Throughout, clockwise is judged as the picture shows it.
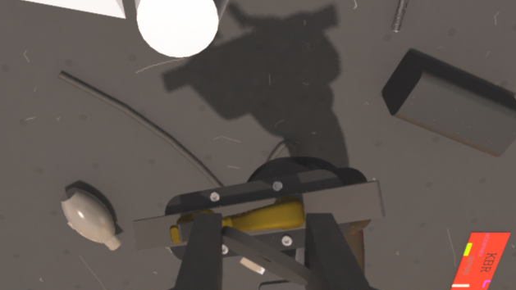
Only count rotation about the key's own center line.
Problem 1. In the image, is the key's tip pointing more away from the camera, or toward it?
away

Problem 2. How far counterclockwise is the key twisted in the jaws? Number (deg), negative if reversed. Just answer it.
-28.5
